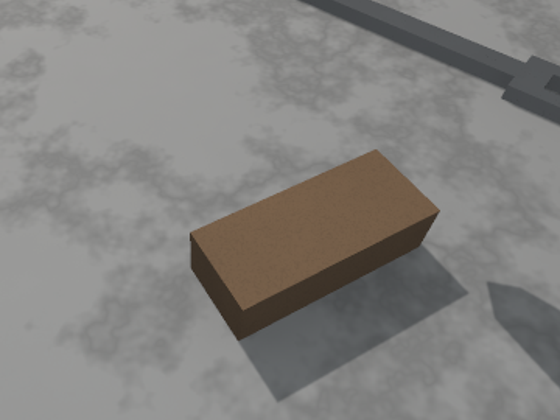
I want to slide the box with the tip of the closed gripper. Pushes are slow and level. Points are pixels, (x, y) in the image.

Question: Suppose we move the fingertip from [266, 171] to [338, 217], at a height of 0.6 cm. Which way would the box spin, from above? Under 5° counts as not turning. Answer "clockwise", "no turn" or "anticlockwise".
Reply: clockwise
